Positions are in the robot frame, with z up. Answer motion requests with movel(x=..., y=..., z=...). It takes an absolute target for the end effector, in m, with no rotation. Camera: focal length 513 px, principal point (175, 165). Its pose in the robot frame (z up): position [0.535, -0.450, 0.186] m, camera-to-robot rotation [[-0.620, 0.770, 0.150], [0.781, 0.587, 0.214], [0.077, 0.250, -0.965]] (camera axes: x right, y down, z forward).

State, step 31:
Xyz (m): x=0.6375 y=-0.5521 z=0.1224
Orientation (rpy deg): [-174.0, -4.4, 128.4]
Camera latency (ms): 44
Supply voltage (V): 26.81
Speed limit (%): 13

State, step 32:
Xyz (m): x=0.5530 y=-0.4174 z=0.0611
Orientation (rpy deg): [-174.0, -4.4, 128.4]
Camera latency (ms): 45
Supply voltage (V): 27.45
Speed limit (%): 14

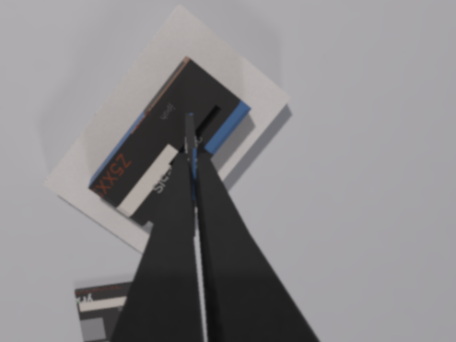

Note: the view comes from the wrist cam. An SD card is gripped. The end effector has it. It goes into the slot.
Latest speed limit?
14%
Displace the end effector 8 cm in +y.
movel(x=0.5530, y=-0.3374, z=0.0611)
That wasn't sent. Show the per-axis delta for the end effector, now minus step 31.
x=-0.0845 y=0.1347 z=-0.0613
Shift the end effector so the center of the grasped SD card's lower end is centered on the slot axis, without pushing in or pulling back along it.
movel(x=0.5491, y=-0.4171, z=0.0611)
